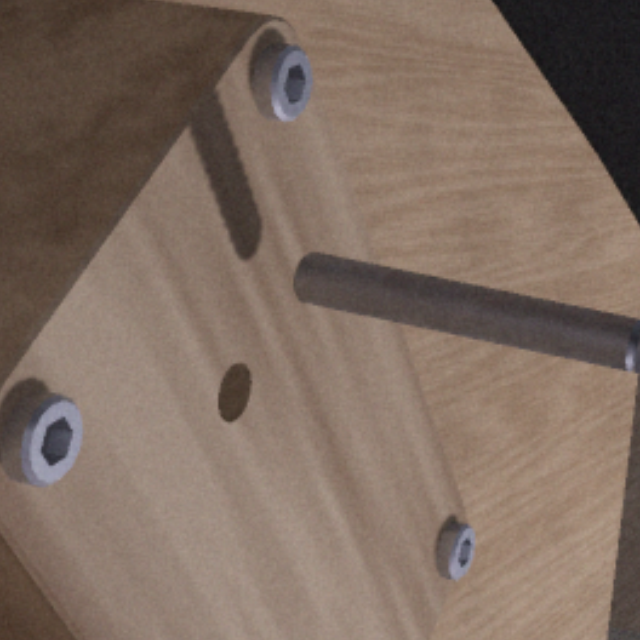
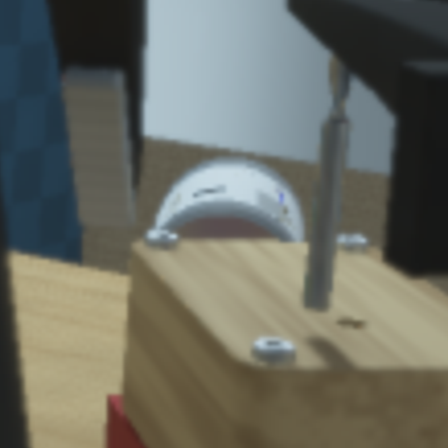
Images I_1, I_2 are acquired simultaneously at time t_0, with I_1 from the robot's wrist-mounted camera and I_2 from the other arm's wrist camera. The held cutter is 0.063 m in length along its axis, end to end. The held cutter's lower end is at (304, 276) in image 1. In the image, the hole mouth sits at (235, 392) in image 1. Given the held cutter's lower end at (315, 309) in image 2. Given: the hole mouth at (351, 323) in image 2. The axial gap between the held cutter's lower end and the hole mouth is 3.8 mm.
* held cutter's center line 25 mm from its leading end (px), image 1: (598, 337)
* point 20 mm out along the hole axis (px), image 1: (470, 431)
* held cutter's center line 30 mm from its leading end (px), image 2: (338, 108)
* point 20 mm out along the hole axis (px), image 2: (364, 195)
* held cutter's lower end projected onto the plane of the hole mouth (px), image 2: (313, 333)
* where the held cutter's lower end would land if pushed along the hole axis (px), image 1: (260, 269)
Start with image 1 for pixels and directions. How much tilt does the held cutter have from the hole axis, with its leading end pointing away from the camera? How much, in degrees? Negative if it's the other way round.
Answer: -1
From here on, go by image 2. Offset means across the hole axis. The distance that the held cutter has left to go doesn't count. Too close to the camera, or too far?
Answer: Too close.
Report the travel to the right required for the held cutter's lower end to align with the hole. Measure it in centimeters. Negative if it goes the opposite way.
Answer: 0.6
